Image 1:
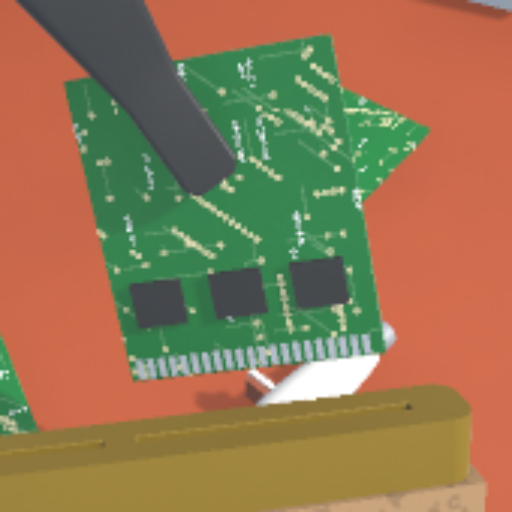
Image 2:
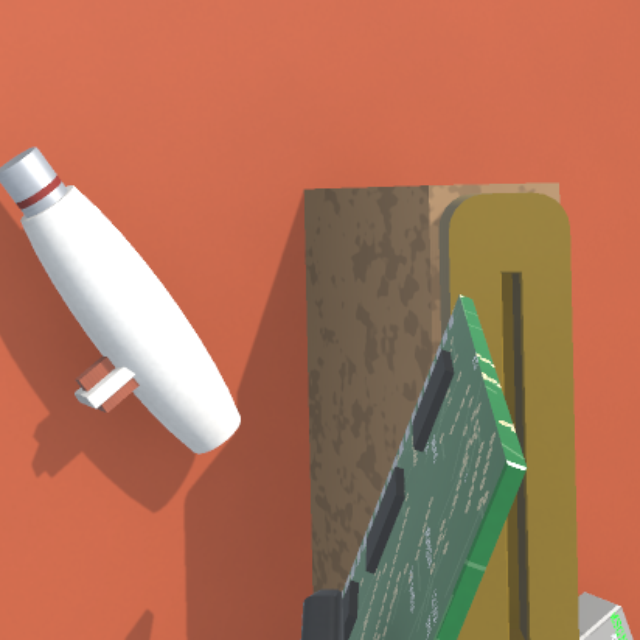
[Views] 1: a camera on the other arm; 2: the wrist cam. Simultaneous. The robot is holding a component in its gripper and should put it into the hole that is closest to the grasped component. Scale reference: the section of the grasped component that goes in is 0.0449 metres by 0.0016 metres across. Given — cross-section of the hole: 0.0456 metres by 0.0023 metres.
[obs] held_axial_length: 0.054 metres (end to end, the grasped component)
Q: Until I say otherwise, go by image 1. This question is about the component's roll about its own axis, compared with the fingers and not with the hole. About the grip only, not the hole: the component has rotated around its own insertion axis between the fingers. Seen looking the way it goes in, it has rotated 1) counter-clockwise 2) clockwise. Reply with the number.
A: 2

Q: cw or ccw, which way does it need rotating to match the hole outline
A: ccw

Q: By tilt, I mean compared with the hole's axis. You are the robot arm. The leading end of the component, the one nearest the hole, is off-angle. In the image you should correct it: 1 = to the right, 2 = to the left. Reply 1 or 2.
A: 2

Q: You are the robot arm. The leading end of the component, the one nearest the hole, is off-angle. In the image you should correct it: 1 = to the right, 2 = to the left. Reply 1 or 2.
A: 2

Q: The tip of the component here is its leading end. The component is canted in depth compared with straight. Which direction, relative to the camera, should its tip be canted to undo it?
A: Away from the camera

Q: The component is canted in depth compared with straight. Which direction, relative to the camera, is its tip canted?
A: Toward the camera

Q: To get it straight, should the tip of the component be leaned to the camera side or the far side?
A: Lean it 1.9° to the far side.

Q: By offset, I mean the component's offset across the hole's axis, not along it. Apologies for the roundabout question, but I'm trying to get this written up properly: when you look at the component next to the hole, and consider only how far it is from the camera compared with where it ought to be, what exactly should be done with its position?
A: Move it closer to the camera

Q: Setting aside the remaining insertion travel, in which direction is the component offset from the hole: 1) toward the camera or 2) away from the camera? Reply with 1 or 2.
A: 2

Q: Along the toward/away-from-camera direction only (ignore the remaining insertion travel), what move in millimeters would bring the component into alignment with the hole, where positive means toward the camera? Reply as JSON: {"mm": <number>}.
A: {"mm": 14}

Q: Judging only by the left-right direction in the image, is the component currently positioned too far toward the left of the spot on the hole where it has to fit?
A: Yes

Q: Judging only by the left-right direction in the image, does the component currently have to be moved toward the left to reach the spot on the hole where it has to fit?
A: No

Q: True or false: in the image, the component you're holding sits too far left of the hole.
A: True
